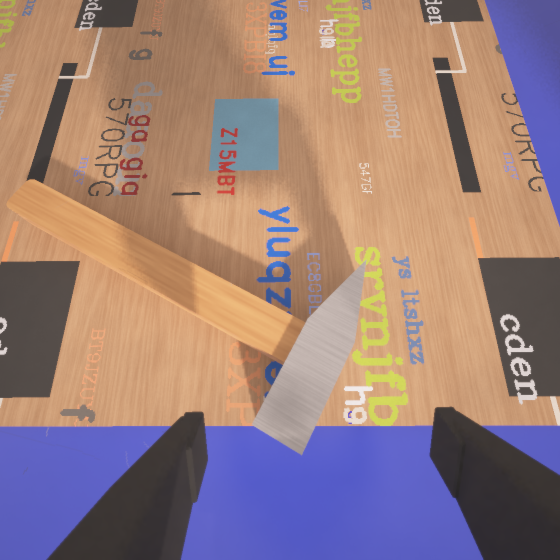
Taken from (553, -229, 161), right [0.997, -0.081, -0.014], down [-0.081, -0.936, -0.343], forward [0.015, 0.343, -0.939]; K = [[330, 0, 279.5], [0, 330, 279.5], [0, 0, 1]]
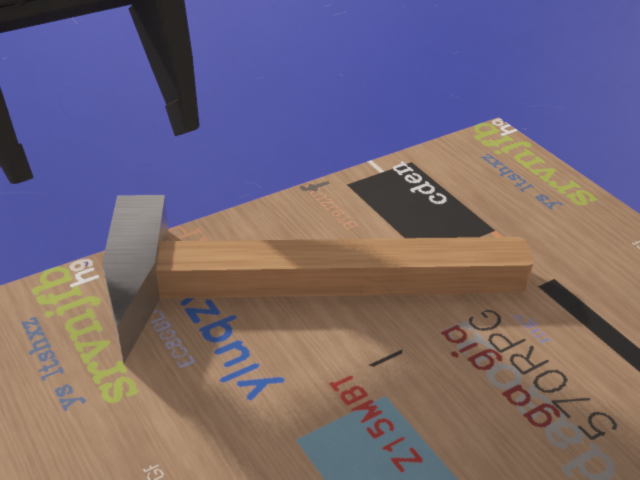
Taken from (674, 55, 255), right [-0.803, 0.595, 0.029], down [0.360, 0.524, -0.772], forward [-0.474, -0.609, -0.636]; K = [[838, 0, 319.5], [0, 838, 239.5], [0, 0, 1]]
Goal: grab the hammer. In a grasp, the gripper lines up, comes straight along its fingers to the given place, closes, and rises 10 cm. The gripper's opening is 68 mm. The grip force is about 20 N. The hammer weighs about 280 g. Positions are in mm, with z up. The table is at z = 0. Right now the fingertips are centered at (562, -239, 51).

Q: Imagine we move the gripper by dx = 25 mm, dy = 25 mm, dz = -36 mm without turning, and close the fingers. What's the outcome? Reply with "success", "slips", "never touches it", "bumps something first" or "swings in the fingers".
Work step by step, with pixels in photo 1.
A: Open fingertips: (282, 358) and (439, 355)
Their height above the table: 14 mm
Way in: a finger hits the hammer at (270, 396).
Answer: bumps something first

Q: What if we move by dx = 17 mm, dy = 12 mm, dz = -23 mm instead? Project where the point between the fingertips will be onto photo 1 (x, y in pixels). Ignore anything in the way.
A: (354, 390)

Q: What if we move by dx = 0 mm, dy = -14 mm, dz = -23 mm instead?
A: (317, 472)

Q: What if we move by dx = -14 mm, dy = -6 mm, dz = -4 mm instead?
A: (272, 459)

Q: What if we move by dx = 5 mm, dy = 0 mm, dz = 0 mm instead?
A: (333, 432)
